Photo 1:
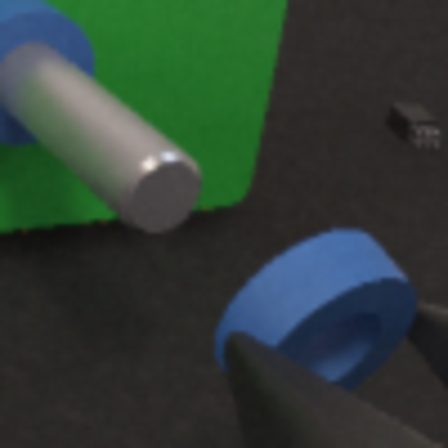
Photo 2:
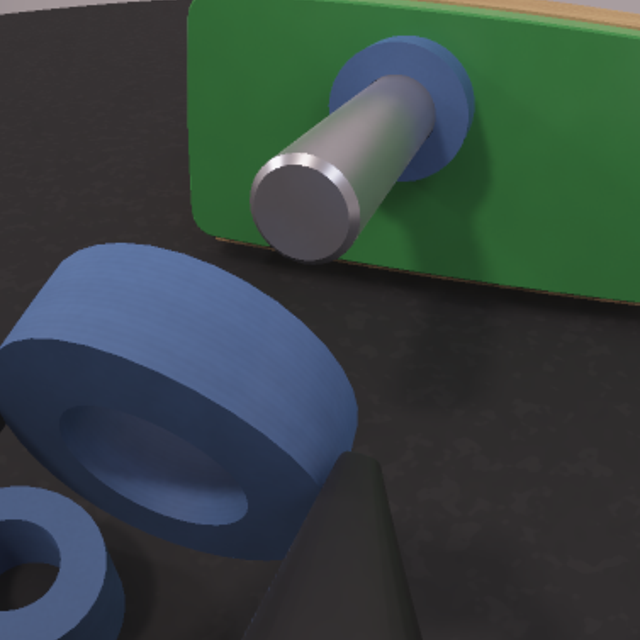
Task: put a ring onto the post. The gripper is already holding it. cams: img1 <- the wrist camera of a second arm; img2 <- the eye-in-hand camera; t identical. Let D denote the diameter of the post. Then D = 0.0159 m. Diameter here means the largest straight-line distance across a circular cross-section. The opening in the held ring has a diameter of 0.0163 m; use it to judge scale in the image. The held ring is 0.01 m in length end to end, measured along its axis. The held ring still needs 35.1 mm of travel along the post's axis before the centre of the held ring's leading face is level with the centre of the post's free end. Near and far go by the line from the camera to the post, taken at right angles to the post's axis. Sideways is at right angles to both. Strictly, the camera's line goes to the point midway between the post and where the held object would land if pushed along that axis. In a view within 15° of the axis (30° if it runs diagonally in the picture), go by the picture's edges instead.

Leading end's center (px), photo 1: (297, 303)
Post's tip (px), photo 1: (165, 197)
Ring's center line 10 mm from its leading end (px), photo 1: (334, 351)
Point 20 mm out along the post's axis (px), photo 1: (228, 254)
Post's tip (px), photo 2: (300, 213)
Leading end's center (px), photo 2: (193, 375)
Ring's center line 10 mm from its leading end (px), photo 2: (151, 469)
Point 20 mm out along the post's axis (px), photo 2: (234, 285)
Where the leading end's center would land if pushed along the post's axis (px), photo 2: (321, 219)
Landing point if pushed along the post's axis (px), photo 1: (179, 197)

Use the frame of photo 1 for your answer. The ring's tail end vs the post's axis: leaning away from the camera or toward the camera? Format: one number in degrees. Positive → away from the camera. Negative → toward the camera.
11

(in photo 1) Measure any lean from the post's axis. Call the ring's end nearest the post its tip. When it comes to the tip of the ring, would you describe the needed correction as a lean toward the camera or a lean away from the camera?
Away

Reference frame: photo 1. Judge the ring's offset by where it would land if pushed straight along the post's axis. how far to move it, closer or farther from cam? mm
closer, 2 mm

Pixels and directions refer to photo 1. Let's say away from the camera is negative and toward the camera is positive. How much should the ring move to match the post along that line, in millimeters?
+2 mm

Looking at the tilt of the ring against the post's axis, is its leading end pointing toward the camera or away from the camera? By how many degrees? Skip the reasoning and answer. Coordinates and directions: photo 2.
Toward, 9°

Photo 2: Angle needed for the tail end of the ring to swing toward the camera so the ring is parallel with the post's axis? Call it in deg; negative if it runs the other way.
9
